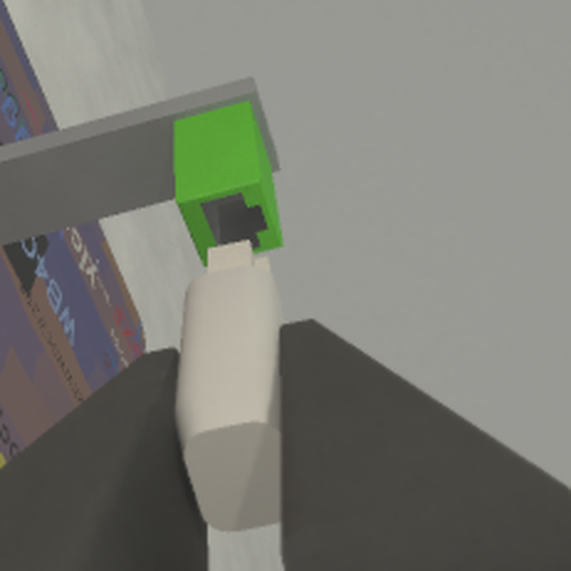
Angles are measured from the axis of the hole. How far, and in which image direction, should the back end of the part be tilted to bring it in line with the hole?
2° to the right
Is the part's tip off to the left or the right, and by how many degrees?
The right, 2°
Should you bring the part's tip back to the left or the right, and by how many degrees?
The left, 2°
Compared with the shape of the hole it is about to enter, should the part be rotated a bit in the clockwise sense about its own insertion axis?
No
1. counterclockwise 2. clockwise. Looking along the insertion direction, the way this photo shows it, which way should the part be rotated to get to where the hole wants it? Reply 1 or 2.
1
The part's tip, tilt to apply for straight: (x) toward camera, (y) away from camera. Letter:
x
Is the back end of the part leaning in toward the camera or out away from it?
toward
